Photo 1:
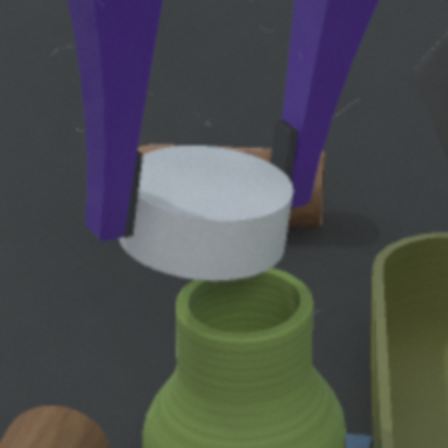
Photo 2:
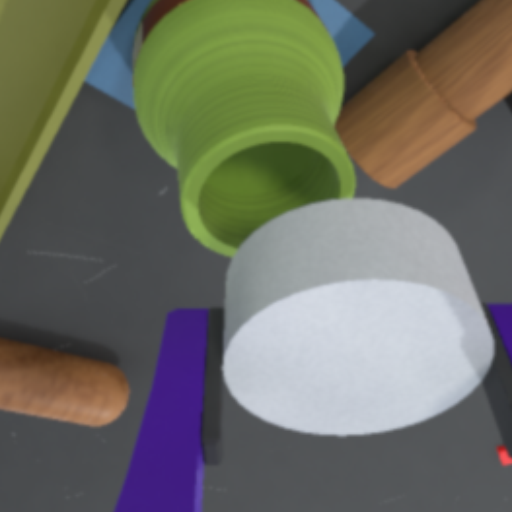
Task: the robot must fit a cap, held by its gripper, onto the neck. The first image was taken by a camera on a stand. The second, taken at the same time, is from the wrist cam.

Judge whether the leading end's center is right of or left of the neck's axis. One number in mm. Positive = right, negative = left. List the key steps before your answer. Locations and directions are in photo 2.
Leading end at (342, 283), neck at (270, 200)
Gap along the axis ≈ 16.1 mm
Pushed straight on, it lands at (316, 212)
Its miss has a component of 39.7 px right
Scale that way ≈ 5.86 px/mm
Offset = 39.7 / 5.86 = 6.8 mm
So: 6.8
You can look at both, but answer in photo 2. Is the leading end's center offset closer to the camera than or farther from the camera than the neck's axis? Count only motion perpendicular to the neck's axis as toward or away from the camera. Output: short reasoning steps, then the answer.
Photo 2: leading end at (342, 283), neck at (270, 200)
Photo 1: leading end at (201, 241), neck at (244, 301)
Let g be the gap along the axis, d the offset away from photo 2's camera, and s the offset to the right in photo 2
s ≈ 6.8 mm
In photo 2 it looks 15.1 mm out along the axis: 0.68 g + 0.73 d - 0.04 s = 15.1
In photo 1 it looks -9.0 mm across the axis (right is positive): -0.71 d - 0.7 s = -9.0
Solving: g = 16.2 mm, d = 6.0 mm
So: Farther
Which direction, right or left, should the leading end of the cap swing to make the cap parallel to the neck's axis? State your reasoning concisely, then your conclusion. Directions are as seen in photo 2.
Leading end at (342, 283)
10 mm back along its center line: (352, 340)
If it were straight, that would be at (363, 339)
The difference has a component of 10.7 px left
At about 7.25 px/mm, that's 10.7 / 7.25 = 1.5 mm
Its back end leans asin(1.5 / 10) = 9° that way, so its leading end points right
So: Left
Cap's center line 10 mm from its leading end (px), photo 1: (207, 199)
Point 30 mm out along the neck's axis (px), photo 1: (244, 183)
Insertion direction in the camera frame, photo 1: [-0.07, 0.91, 0.41]
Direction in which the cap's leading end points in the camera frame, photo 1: [-0.18, 0.93, 0.32]
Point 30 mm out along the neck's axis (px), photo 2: (314, 355)
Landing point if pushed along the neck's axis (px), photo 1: (202, 303)
